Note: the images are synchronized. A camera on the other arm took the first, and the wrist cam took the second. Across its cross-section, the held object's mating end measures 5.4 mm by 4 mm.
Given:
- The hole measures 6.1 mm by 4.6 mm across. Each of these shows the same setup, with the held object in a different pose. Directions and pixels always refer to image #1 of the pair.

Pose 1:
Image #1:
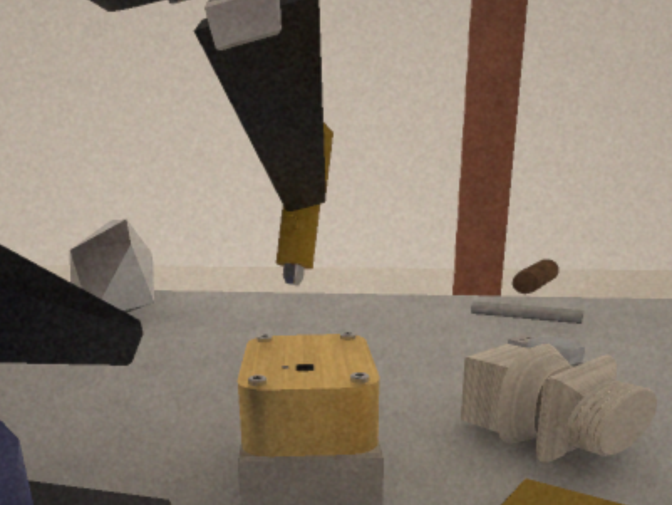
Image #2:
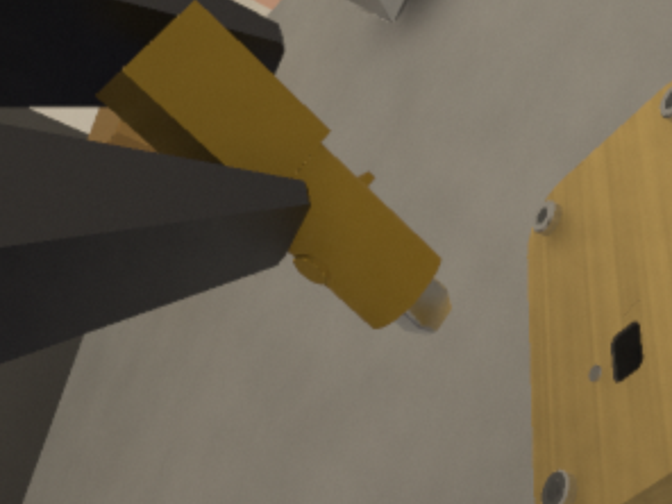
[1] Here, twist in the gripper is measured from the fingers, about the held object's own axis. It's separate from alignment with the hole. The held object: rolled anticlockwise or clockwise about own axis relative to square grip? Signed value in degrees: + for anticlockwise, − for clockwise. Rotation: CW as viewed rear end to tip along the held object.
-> -30
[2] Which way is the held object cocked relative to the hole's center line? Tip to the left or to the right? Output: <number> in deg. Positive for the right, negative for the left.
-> -9
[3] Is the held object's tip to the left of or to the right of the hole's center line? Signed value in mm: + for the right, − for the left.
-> -2.8
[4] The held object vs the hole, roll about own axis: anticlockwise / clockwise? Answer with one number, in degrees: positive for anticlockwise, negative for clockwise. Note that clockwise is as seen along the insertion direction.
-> -25
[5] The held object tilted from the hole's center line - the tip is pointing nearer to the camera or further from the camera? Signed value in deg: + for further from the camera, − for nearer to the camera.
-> -18
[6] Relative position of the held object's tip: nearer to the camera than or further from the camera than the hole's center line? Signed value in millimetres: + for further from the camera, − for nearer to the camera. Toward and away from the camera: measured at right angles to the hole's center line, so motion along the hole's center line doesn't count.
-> -4.3
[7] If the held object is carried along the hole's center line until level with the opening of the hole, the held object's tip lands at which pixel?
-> [294, 372]
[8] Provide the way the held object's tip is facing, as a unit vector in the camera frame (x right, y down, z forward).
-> [-0.12, 0.99, 0.09]

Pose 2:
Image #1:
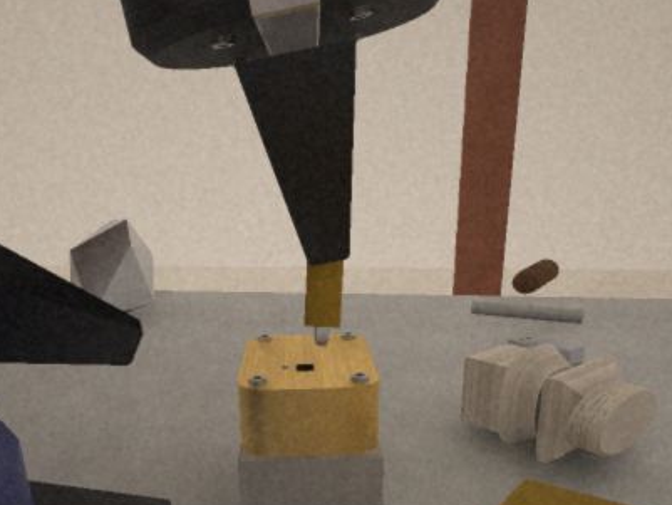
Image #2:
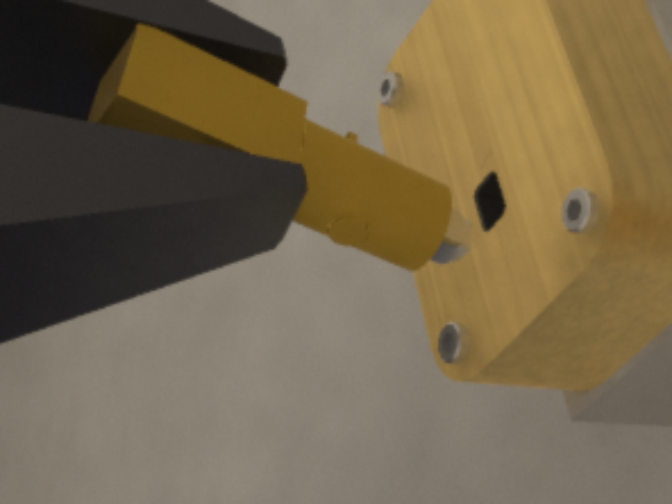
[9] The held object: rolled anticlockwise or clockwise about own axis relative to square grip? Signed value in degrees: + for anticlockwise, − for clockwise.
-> 0
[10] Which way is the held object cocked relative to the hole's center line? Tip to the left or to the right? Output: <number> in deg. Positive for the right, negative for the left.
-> -4
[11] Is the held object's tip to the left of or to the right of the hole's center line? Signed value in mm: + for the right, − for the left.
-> +4.5
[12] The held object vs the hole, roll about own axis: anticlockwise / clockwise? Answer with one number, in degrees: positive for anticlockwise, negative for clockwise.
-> -1
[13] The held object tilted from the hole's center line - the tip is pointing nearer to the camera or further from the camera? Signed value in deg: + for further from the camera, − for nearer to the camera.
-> -14
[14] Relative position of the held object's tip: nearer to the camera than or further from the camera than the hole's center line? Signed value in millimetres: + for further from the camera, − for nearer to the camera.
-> -10.8
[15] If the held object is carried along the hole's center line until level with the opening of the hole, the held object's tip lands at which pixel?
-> [321, 379]
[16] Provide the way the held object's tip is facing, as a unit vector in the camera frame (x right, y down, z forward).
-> [-0.05, 0.99, 0.15]
